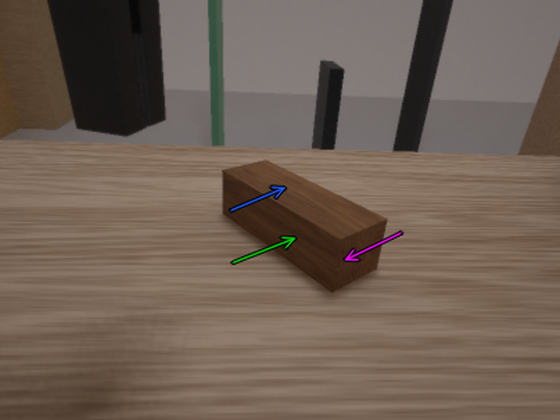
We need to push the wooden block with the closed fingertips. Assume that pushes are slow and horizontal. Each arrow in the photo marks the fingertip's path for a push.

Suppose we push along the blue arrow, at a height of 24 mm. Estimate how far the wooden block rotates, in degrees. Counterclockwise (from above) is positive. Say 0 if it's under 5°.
-42
